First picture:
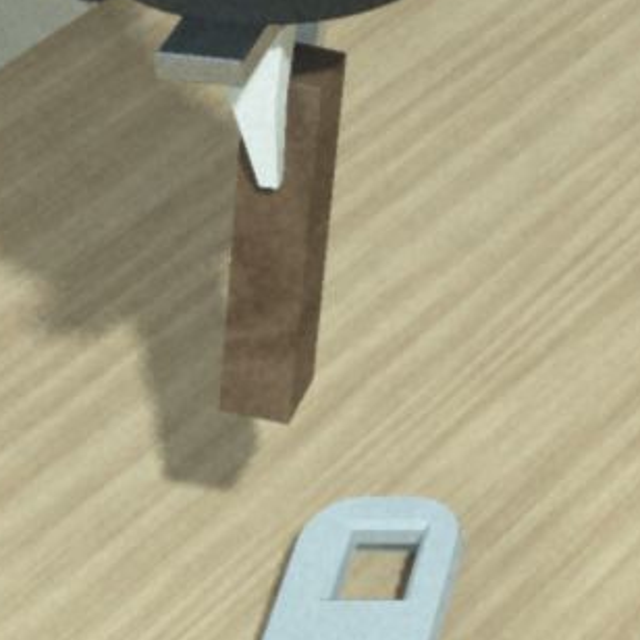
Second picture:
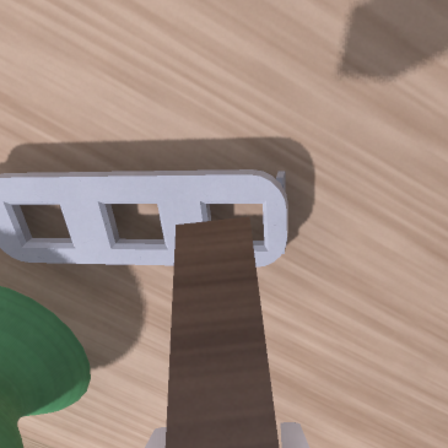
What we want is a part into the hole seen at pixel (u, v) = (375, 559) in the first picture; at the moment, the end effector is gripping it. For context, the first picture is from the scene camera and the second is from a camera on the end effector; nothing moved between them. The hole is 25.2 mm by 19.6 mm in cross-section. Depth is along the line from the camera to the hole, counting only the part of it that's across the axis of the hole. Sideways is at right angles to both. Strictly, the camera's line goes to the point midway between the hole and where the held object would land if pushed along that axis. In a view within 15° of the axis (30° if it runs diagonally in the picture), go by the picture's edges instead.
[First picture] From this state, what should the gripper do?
Tilt the part's rear end 19 degrees to the left and 5 degrees nearer to the camera, pivoting on its tip. Move the part 12.9 mm to the right and 12.5 mm nearer to the camera. Then push it straight in.
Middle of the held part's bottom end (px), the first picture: (266, 395)
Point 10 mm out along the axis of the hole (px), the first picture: (367, 532)
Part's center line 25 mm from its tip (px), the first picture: (274, 308)
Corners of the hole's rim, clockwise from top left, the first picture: (350, 524), (422, 524), (401, 594), (327, 594)
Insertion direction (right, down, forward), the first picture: [0.07, 0.72, 0.69]
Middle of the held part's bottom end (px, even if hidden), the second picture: (216, 241)
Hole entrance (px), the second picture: (235, 226)
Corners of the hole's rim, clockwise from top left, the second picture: (204, 205), (261, 205), (264, 247), (210, 246)
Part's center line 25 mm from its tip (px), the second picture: (219, 298)
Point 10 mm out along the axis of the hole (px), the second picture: (230, 236)
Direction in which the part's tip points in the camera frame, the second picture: [-0.09, -0.78, 0.62]
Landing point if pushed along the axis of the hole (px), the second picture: (244, 188)
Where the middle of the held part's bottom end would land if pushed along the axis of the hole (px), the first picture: (317, 543)

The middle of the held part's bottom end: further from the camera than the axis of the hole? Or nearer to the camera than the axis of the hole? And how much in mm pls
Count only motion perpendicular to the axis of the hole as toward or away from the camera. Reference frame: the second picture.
17.6 mm nearer

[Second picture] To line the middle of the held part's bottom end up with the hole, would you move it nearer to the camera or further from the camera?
Further
